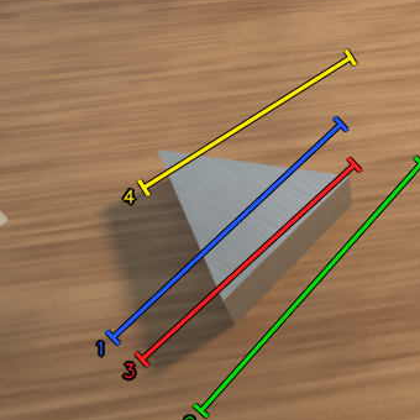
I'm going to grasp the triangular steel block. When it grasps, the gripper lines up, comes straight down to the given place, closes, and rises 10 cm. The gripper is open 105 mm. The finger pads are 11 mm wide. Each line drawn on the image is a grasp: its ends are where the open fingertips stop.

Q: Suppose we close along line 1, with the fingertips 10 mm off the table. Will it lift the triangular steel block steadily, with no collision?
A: Yes
